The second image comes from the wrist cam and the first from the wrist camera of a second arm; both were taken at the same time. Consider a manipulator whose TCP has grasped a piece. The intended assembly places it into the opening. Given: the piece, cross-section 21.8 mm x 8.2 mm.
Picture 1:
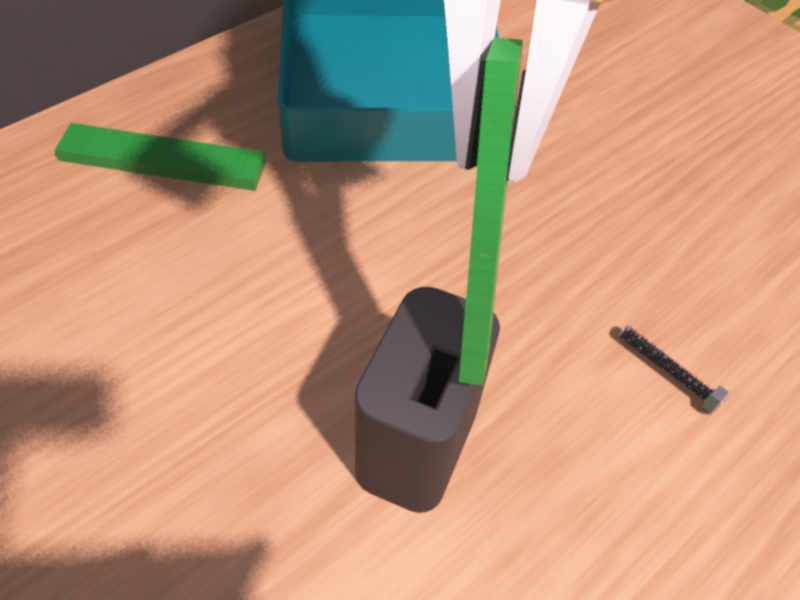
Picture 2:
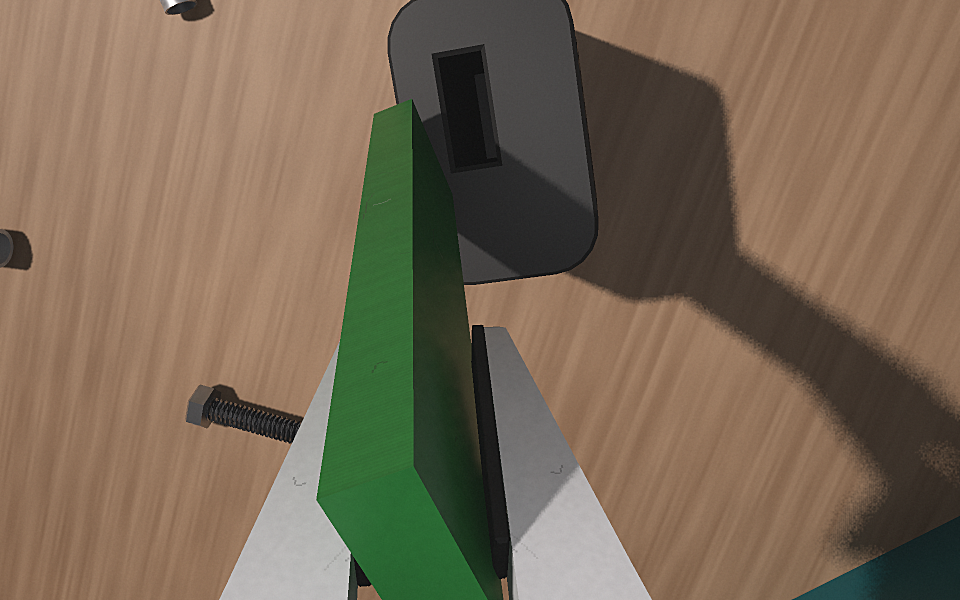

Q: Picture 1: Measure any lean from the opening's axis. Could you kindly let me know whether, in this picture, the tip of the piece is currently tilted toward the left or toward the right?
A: The tip is tilted toward the right.
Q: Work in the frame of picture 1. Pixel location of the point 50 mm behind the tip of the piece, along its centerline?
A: [486, 239]
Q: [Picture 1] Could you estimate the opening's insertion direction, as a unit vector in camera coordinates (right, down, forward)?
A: [-0.05, 0.58, 0.82]
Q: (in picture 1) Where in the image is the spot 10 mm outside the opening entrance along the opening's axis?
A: [437, 361]
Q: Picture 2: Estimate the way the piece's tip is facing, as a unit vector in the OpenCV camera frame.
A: [-0.08, -0.48, 0.87]
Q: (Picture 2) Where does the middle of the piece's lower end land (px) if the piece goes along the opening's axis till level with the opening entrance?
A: [419, 154]
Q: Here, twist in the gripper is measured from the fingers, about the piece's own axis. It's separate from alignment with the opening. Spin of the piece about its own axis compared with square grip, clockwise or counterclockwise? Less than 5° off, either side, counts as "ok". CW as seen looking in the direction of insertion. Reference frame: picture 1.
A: Counterclockwise
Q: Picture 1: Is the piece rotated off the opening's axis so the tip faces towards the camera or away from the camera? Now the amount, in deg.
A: Towards, 20°
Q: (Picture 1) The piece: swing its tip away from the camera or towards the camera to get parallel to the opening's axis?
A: Away
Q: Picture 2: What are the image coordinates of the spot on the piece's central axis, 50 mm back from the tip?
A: [415, 263]
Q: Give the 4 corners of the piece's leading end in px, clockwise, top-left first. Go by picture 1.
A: [467, 343], [489, 346], [483, 385], [459, 381]
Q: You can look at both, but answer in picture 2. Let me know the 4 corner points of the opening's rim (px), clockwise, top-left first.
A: [436, 57], [480, 49], [497, 161], [454, 168]
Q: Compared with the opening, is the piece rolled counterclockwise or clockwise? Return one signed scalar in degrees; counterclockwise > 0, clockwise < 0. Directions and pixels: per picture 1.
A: +11
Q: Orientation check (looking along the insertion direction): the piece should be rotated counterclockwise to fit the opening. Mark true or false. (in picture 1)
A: False
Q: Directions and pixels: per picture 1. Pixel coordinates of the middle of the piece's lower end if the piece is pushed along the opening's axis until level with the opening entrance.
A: [472, 371]
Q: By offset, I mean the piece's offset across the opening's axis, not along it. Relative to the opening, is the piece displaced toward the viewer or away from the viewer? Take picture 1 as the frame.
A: Away from the viewer
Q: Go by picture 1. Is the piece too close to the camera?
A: No.
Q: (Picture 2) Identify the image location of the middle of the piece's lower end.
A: [414, 155]
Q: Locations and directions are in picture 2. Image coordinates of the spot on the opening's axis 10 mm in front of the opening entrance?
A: [459, 108]
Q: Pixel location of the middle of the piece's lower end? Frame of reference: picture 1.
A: [474, 363]
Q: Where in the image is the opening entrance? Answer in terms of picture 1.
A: [435, 376]
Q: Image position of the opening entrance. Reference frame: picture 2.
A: [467, 110]
